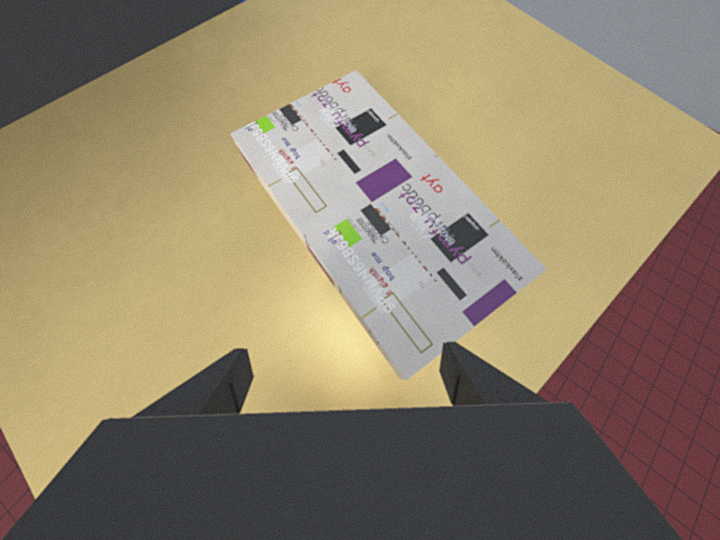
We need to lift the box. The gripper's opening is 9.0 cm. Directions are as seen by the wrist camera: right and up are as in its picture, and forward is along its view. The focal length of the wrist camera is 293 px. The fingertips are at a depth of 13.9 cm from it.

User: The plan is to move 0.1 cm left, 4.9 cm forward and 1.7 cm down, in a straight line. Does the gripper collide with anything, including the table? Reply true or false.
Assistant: true

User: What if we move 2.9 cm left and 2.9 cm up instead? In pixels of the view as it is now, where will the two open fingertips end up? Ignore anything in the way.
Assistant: (188, 300) and (379, 295)

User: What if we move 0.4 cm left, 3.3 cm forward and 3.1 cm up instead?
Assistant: (265, 291) and (419, 287)

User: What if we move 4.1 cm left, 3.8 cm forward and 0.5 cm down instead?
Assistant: (206, 351) and (356, 346)

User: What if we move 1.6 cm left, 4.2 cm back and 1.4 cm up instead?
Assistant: (154, 361) and (427, 352)
